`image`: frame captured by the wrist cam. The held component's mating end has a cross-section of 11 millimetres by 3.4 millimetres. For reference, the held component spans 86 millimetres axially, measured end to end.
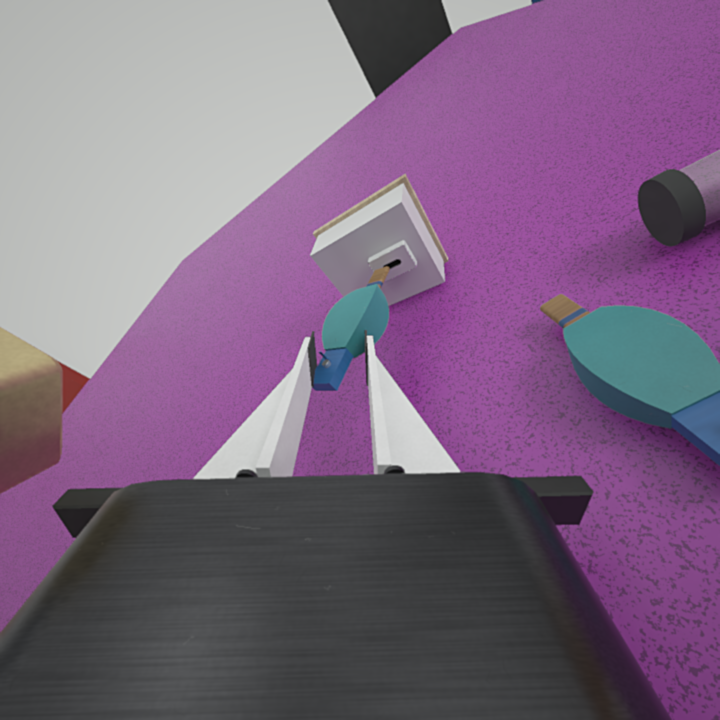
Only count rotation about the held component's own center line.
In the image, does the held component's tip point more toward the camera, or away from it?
away
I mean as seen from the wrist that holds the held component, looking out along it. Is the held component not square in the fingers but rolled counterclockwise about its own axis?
yes
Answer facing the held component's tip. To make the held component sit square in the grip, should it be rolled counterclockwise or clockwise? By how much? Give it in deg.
counterclockwise, 34°
